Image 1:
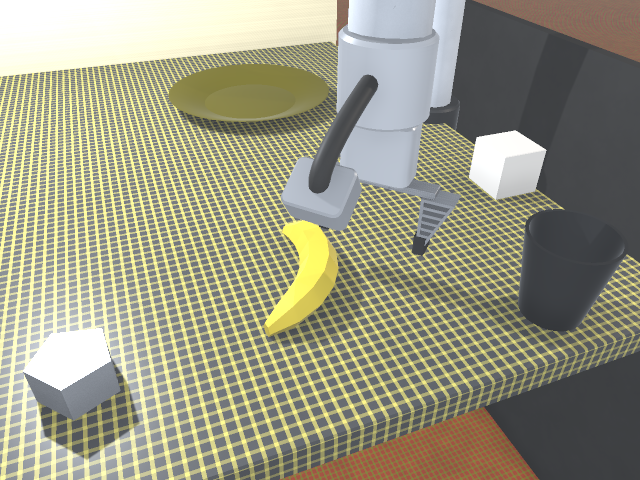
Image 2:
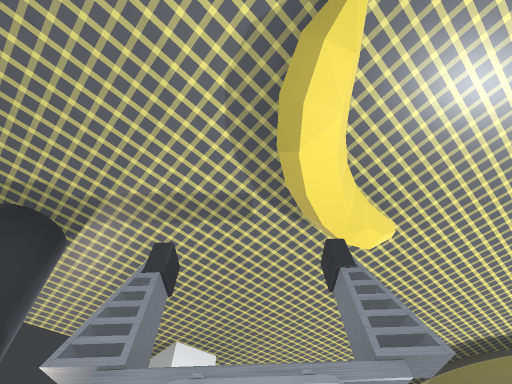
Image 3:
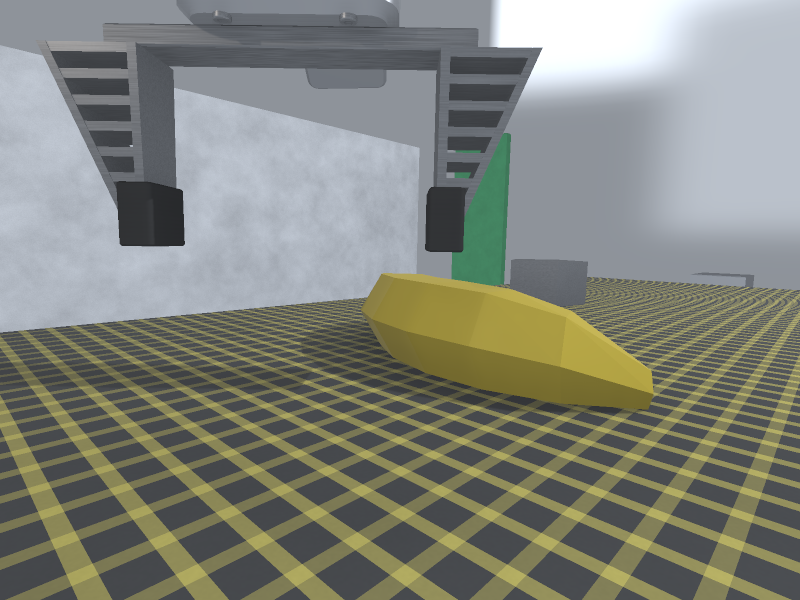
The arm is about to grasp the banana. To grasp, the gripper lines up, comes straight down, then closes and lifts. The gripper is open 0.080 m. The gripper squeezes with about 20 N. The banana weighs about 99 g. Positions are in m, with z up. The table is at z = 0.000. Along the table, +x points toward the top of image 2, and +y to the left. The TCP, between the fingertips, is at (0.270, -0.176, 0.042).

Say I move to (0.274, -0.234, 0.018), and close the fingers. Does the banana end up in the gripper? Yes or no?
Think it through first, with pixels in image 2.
Open fingertips: (279, 220) and (404, 217)
Their height above the table: 0.018 m
Way in: clear.
The fingers overlap it by 0.013 m from their tips.
They meet a corner or a slope.
That's too steep for friction to hold.
Answer: No
